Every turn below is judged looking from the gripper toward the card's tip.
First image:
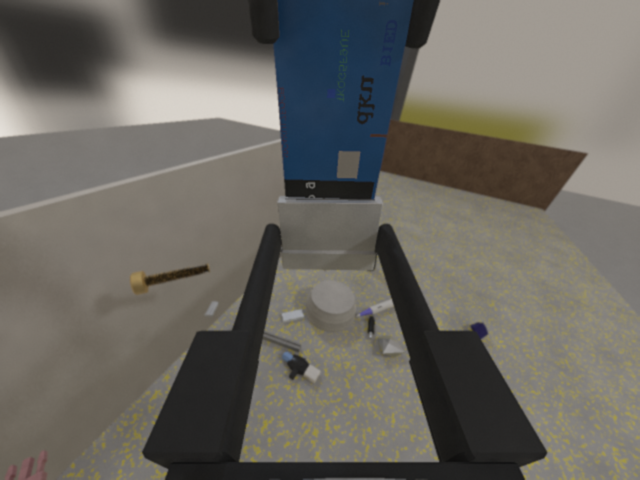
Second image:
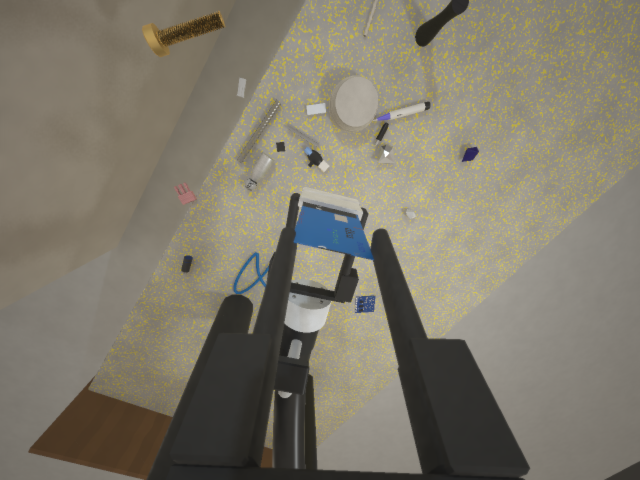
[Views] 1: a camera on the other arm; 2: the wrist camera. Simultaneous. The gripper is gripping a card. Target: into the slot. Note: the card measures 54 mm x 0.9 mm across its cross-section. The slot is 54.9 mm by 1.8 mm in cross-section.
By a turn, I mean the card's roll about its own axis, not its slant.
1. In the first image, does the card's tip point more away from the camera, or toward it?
away
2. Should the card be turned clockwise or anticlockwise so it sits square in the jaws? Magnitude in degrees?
13 degrees anticlockwise
